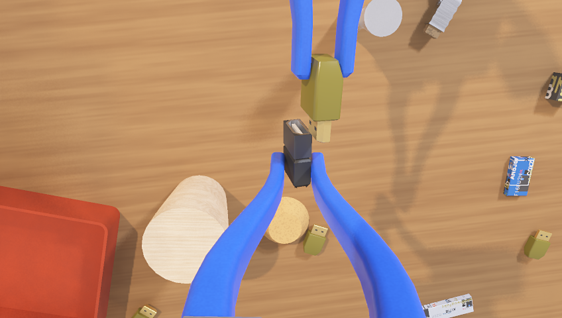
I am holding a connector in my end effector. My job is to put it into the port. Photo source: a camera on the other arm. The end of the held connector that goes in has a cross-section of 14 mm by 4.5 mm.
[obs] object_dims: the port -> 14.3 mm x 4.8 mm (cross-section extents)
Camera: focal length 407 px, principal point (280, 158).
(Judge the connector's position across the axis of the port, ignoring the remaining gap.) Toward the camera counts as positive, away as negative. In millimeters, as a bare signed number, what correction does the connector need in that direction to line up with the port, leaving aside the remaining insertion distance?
-8.8
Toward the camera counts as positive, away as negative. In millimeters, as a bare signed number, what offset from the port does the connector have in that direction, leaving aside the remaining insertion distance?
8.8
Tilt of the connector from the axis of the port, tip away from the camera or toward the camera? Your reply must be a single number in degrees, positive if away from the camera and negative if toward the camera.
-1
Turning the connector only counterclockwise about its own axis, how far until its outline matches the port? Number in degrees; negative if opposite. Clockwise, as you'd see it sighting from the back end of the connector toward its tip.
1
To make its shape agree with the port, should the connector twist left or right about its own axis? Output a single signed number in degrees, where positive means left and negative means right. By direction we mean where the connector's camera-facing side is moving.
-1
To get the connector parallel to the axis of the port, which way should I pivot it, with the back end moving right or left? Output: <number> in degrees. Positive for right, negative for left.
-1
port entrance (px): (297, 126)
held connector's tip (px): (317, 135)
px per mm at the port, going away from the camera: 0.9
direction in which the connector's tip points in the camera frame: [-0.02, 0.90, 0.44]
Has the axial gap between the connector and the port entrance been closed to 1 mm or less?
yes
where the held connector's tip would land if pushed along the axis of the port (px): (317, 136)
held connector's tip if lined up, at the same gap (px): (297, 126)
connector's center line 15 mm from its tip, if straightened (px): (319, 97)
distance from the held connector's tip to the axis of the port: 12.0 mm
